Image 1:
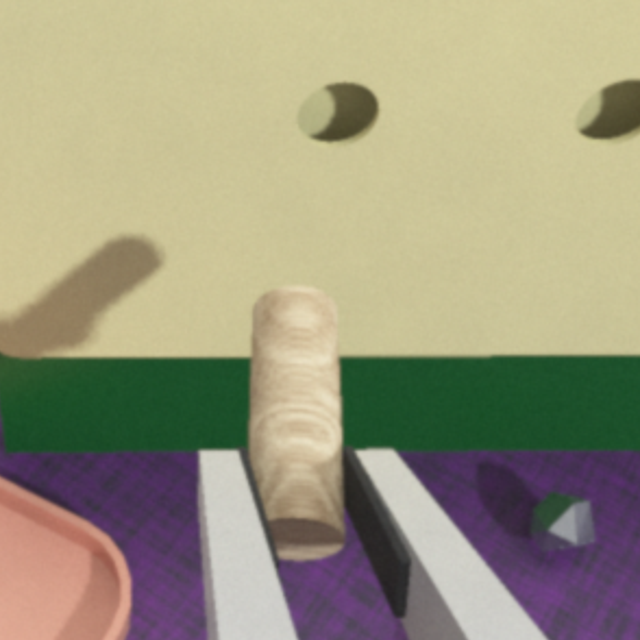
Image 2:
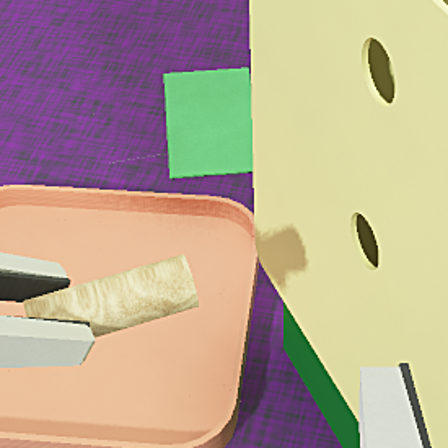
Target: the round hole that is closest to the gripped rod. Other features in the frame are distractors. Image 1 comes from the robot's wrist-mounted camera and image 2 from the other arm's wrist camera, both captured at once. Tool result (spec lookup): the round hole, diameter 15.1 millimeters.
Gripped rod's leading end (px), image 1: x=294, y=312
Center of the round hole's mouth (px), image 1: x=337, y=115
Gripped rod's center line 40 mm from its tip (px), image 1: x=295, y=533
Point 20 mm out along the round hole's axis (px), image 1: x=354, y=188
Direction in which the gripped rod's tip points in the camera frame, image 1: [0.11, -0.81, 0.58]
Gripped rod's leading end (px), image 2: x=190, y=280
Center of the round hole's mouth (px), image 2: x=364, y=241
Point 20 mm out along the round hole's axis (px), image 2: x=292, y=265
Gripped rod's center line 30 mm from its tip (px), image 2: x=74, y=314
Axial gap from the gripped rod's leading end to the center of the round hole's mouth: 43 mm
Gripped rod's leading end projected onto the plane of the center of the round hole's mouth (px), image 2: x=341, y=230
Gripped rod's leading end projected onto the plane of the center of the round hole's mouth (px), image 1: x=268, y=145

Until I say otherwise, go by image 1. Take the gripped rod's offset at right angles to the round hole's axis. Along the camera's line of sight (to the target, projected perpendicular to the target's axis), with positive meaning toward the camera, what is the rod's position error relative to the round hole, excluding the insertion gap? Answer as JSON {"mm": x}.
{"mm": -3}

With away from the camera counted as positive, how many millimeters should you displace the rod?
-3 mm

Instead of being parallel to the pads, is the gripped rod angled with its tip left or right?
Right

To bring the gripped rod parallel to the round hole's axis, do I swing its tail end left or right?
Right

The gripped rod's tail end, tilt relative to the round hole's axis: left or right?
Left

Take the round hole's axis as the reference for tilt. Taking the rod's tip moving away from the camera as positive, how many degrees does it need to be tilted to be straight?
2°

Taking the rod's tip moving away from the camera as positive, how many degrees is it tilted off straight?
-2°

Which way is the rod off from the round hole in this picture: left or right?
left

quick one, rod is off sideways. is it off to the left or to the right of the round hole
to the left
